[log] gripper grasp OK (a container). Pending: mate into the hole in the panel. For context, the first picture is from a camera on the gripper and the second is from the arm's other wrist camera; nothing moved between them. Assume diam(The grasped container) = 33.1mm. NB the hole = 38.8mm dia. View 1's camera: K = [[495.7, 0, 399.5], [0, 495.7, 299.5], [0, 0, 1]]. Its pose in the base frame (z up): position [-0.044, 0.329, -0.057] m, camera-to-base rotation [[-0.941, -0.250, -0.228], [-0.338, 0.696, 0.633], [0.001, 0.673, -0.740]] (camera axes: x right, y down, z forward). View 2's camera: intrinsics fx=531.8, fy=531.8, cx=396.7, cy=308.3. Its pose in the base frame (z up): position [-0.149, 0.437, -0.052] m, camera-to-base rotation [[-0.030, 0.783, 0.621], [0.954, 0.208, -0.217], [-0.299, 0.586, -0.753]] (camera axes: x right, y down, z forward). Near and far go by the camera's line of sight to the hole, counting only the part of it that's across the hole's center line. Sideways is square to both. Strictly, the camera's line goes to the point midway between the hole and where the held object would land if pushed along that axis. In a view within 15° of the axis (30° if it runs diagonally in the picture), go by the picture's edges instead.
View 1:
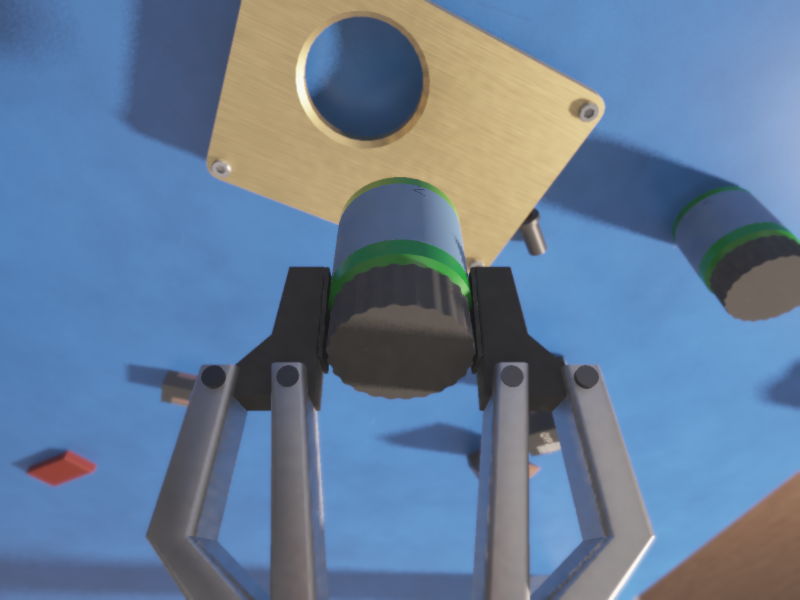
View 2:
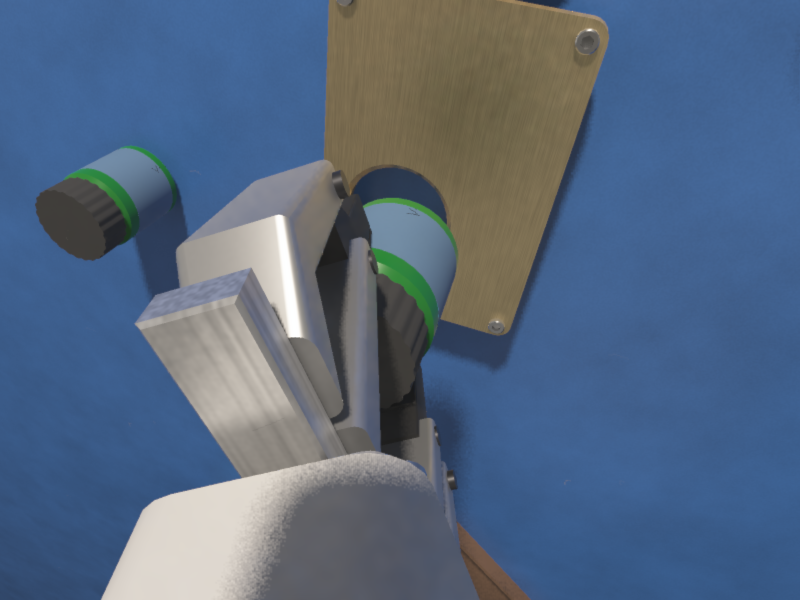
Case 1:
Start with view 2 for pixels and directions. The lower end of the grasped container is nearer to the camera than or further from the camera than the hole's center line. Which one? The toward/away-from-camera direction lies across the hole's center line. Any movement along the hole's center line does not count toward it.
nearer
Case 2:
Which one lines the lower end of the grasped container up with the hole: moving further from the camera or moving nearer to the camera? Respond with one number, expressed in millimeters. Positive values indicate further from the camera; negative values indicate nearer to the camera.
23.3
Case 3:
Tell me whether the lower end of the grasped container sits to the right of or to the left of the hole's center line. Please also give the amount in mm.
6.9 mm right
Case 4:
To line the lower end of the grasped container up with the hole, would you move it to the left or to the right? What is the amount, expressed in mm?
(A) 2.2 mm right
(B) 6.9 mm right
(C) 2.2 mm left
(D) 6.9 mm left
D
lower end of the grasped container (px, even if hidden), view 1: x=399, y=225
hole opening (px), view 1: x=363, y=85
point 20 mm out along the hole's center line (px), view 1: x=359, y=110
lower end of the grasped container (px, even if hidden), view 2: x=401, y=250
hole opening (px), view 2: x=395, y=219
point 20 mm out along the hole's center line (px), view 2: x=377, y=245
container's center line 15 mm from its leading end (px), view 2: x=385, y=278
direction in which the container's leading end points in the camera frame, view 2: [0.27, -0.58, 0.77]
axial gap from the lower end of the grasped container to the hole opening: 47.6 mm
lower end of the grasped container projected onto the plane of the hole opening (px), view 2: x=441, y=181
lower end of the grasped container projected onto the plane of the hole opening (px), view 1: x=399, y=149
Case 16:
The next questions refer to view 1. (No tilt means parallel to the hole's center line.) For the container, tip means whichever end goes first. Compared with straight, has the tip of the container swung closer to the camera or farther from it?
closer
